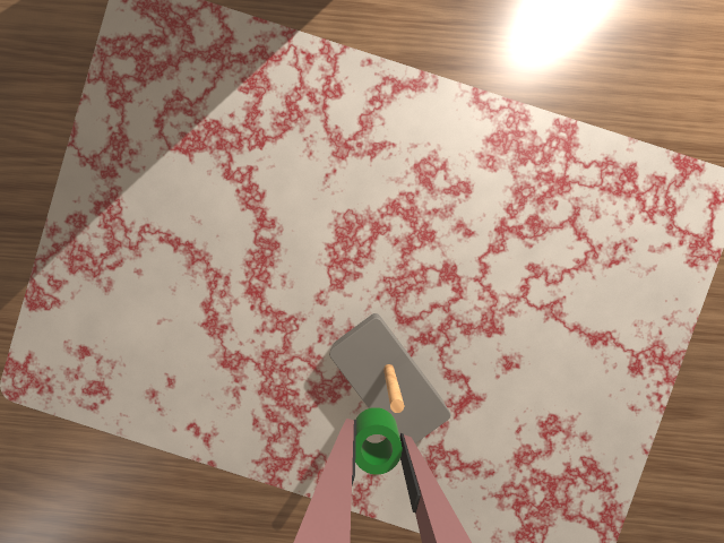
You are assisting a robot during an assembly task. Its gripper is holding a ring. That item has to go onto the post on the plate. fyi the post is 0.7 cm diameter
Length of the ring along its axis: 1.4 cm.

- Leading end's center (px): [375, 429]
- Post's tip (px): [397, 406]
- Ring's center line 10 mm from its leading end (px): [376, 443]
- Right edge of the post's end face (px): [404, 405]
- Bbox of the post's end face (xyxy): [390, 399, 404, 413]
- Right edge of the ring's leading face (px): [397, 426]
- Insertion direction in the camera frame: [0.01, -0.03, 1.00]
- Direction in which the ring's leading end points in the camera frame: [0.00, -0.01, 1.00]
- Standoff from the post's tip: 0.0156 m
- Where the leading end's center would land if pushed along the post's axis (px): [373, 410]
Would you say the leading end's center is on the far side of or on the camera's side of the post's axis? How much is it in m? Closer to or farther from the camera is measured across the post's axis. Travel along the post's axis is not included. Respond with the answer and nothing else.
Far side, 0.0007 m
